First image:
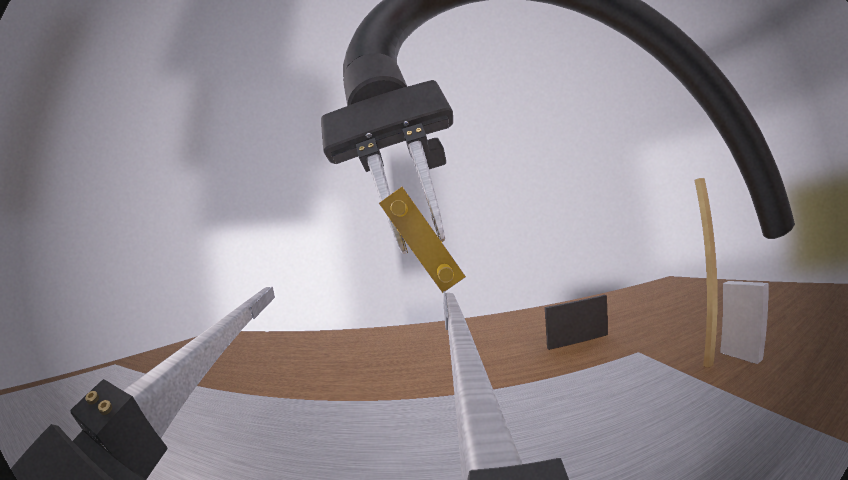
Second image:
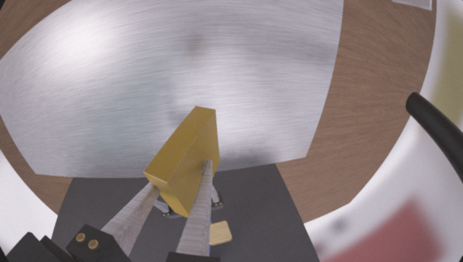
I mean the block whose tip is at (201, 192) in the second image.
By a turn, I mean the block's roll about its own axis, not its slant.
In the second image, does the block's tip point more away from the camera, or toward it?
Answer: away

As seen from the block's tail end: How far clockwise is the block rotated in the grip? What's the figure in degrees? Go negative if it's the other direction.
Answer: 17.5

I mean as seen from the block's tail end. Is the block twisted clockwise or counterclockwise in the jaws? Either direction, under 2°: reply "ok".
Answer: clockwise
